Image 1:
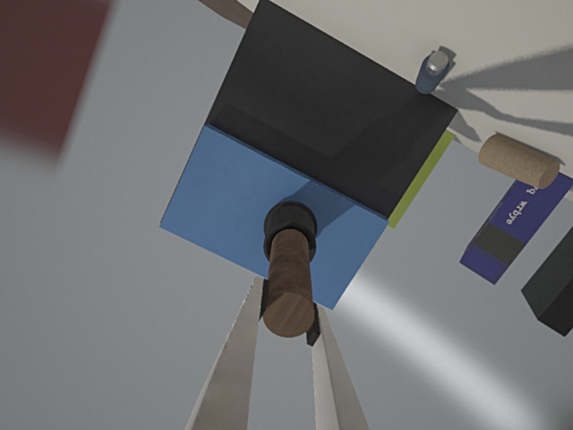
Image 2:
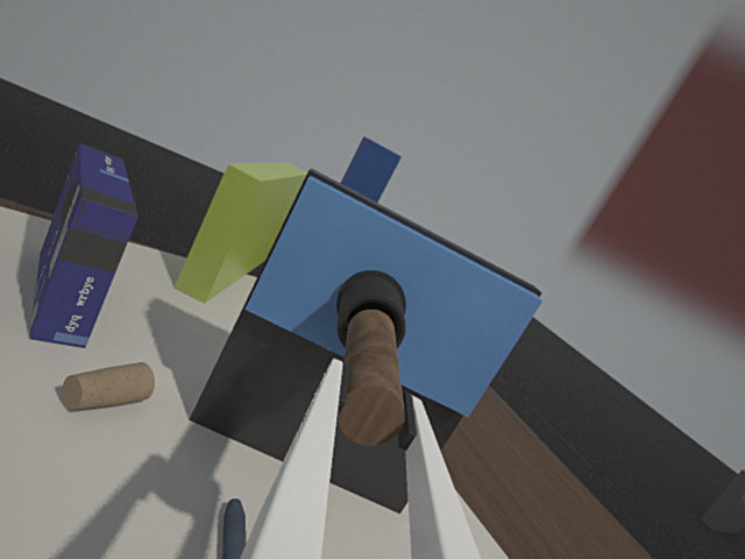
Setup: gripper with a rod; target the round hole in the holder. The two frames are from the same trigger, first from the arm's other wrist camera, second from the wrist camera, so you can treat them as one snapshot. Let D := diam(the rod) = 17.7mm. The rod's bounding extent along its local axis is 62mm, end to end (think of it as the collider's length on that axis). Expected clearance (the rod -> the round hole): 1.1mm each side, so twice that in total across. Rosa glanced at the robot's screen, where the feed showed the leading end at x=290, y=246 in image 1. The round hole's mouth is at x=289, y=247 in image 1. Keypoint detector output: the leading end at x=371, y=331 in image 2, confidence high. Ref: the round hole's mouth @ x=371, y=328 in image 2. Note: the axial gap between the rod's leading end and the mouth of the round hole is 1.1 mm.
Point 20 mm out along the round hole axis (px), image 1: x=289, y=264
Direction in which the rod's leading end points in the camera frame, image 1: [0.02, -0.32, 0.95]
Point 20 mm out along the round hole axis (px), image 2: x=371, y=348
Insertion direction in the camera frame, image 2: [0.00, -0.27, 0.96]
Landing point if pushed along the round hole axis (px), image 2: x=371, y=330
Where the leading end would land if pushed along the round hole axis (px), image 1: x=290, y=245

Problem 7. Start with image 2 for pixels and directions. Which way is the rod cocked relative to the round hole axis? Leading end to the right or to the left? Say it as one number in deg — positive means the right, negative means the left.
0

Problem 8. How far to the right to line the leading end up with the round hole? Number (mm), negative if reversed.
0.1
